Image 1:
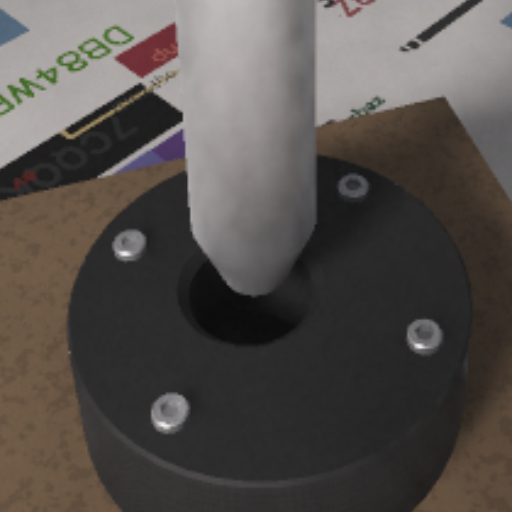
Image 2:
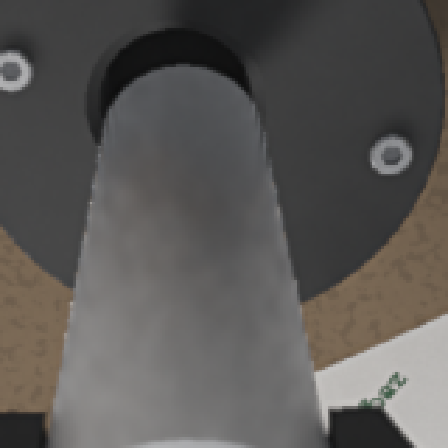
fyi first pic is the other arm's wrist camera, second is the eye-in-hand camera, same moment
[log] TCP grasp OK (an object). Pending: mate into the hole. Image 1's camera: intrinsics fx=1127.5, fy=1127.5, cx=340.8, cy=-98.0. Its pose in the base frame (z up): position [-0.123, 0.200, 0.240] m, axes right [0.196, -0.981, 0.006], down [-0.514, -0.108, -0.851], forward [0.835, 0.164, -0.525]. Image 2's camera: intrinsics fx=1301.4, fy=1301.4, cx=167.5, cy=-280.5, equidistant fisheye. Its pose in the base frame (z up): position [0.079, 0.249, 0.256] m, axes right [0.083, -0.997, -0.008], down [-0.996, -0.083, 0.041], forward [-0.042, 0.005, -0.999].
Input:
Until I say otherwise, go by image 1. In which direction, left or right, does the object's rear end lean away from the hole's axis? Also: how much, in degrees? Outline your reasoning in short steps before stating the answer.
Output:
Tip at (255, 270)
50 mm back along its center line: (247, 53)
If it were straight, that would be at (245, 59)
The difference has a component of 3.0 px right
At about 6.19 px/mm, that's 3.0 / 6.19 = 0.5 mm
Its rear end leans asin(0.5 / 50) = 1° that way, so its tip points left
Answer: 1° right
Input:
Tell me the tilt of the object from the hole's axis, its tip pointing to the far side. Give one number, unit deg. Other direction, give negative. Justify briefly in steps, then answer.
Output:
If it were straight, the object would be seen about 40° from end-on
It's seen about 42° from end-on
Its rear end leans 42 - 40 = 2° to the far side, so its tip points to the near side
Answer: -2
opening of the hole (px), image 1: (250, 284)
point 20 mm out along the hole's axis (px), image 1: (246, 208)
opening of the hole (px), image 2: (175, 105)
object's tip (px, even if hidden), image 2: (182, 114)
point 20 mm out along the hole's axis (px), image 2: (175, 153)
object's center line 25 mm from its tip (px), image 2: (183, 171)
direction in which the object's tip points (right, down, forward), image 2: [0.01, -0.01, 1.00]
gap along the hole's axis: 4.0 mm
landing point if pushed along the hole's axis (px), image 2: (182, 105)
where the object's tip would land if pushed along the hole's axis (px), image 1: (256, 284)
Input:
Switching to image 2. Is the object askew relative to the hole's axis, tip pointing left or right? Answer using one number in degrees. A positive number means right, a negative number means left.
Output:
0
